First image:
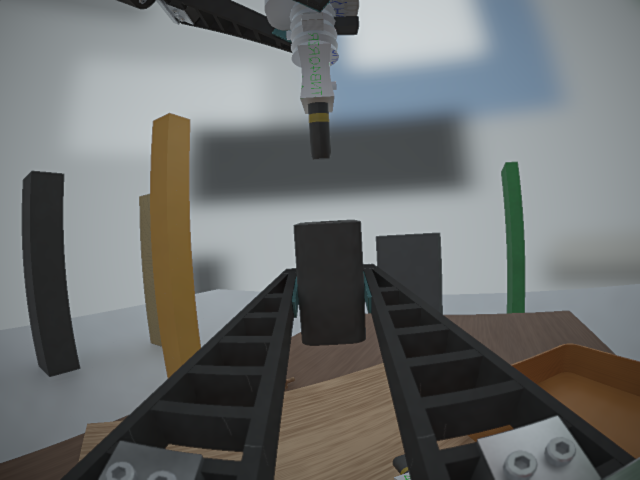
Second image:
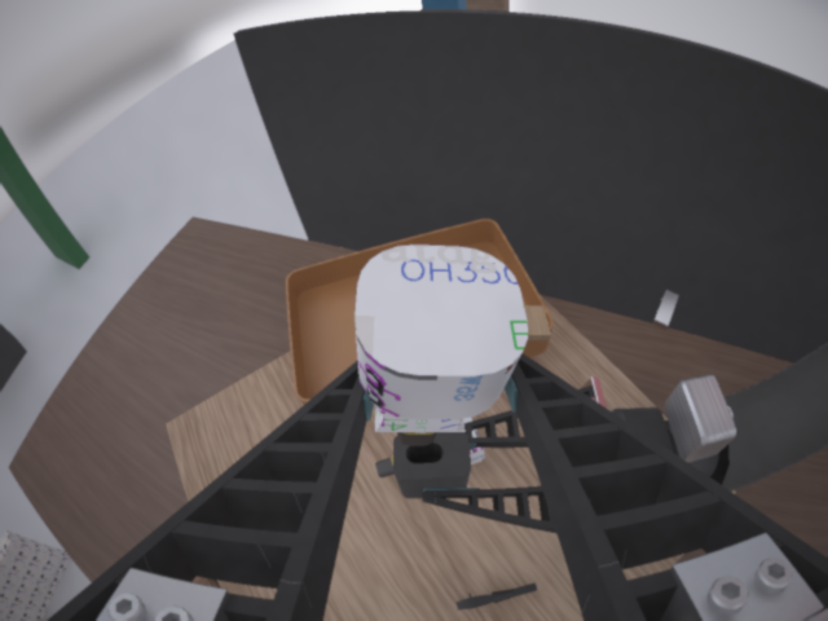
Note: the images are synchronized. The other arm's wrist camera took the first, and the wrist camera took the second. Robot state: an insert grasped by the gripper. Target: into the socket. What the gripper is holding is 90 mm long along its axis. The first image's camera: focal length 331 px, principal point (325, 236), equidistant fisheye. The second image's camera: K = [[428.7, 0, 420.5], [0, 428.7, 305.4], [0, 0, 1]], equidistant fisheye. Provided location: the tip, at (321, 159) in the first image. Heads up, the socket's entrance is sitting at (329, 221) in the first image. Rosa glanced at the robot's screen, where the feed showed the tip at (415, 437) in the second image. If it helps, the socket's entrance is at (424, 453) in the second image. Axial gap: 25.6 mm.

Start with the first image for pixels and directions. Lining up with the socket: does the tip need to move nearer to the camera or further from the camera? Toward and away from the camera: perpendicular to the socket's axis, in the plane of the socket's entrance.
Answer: nearer
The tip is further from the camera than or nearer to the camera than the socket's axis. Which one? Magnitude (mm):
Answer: further, 2.9 mm
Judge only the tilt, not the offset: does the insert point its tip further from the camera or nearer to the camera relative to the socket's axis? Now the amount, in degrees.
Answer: further, 7°
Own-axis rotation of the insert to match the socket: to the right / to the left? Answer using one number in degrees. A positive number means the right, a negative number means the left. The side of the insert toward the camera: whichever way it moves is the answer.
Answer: 0
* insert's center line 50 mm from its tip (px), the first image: (314, 45)
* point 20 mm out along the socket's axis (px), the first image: (326, 171)
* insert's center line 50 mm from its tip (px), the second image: (426, 382)
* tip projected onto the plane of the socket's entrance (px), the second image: (418, 456)
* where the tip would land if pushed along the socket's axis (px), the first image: (325, 221)
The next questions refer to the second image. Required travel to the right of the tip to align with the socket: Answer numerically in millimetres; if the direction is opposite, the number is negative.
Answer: 3.0
